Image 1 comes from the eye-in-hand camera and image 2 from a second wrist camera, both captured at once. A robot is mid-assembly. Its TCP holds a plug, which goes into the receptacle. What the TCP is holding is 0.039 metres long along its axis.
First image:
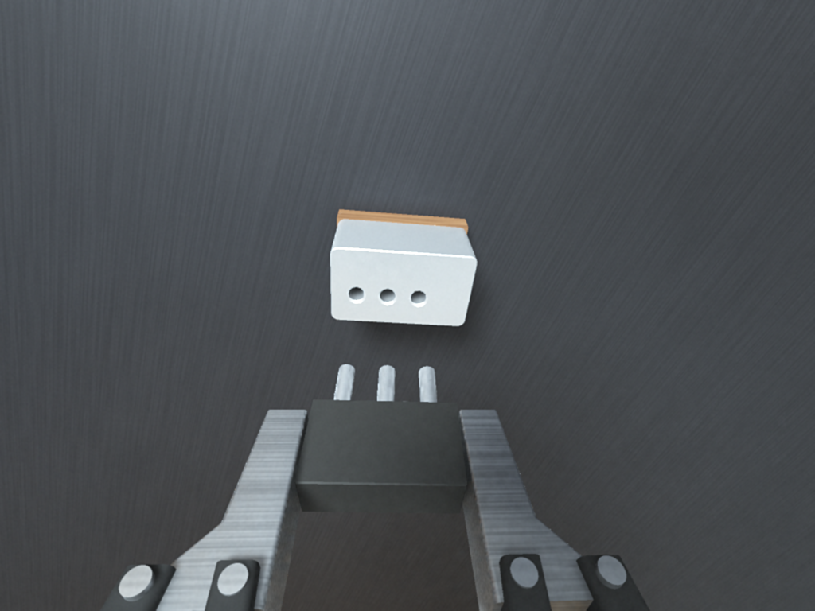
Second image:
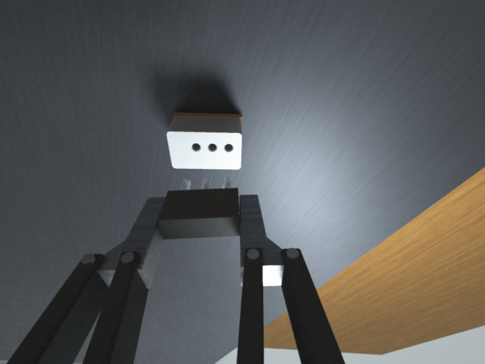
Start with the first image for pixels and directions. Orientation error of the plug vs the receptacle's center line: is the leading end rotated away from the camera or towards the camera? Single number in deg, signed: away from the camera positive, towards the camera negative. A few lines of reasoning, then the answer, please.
Leading end at (387, 370)
30 mm back along its center line: (383, 462)
If it were straight, that would be at (386, 457)
The difference has a component of 4.7 px away from the camera
At about 2.56 px/mm, that's 4.7 / 2.56 = 1.8 mm
Its back end leans asin(1.8 / 30) = 3° that way, so its leading end points towards the camera
So: -3
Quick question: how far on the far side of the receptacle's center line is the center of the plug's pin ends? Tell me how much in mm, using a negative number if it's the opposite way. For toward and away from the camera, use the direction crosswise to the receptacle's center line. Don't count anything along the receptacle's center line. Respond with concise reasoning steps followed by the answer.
The first image: leading end at (387, 370), receptacle at (387, 296)
The second image: leading end at (206, 181), receptacle at (212, 147)
Let g be the gap along the axis, d the offset away from the first image's camera, and s the offset to the right in the first image
s ≈ 0.0 mm
In the first image it looks 22.3 mm out along the axis: 0.54 g + 0.84 d = 22.3
In the second image it looks 20.5 mm out along the axis: 0.51 g - 0.84 d + 0.21 s = 20.5
Solving: g = 40.8 mm, d = 0.3 mm
So: 0.3
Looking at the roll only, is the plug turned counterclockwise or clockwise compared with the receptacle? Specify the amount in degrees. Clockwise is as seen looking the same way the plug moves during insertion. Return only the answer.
Counterclockwise, 3 degrees
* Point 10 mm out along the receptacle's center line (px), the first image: (387, 311)
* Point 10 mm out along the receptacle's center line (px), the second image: (211, 154)
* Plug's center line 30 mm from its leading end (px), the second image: (202, 215)
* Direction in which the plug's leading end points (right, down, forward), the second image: [-0.05, -0.56, 0.82]
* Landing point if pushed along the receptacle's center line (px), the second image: (212, 147)
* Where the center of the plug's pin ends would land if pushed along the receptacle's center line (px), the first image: (387, 297)
